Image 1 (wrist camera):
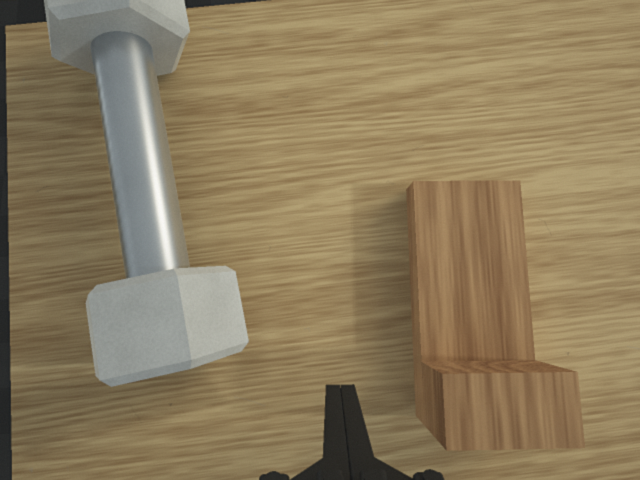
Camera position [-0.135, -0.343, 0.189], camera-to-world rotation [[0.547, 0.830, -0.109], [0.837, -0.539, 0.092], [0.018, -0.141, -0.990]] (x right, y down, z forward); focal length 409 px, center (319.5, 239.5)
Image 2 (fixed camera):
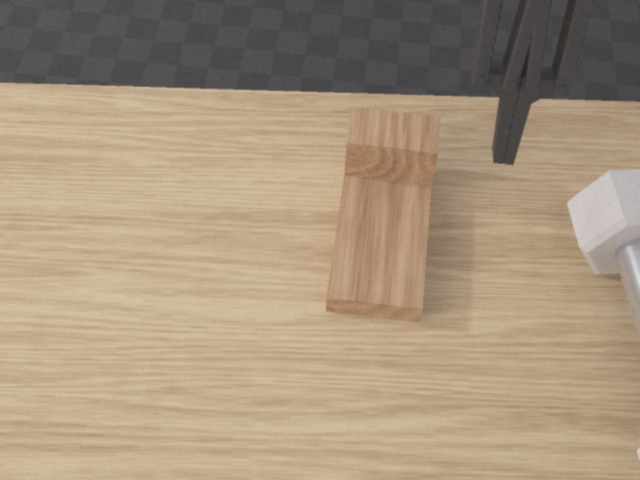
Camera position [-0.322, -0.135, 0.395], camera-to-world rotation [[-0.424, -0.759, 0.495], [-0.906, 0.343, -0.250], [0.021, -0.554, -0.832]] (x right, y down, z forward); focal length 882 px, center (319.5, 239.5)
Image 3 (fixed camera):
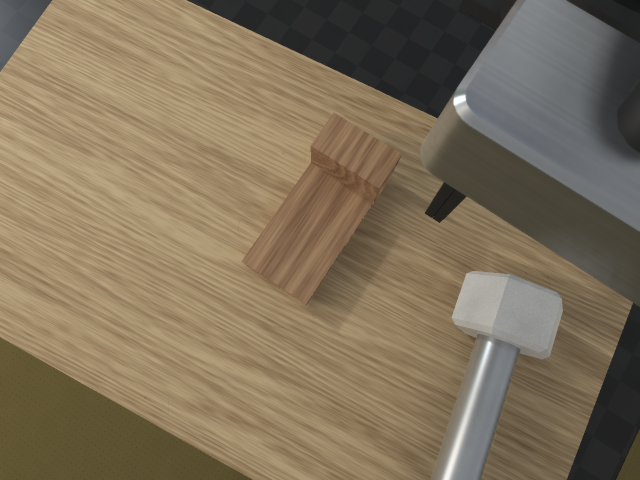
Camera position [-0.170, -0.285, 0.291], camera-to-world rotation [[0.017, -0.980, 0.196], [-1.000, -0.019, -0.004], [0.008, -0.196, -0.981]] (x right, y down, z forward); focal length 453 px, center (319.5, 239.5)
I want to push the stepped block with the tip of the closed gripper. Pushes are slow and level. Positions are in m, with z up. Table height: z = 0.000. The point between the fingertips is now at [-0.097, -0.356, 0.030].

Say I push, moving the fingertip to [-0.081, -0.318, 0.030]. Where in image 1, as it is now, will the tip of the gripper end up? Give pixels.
[448, 385]

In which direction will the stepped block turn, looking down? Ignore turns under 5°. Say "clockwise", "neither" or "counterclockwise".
counterclockwise
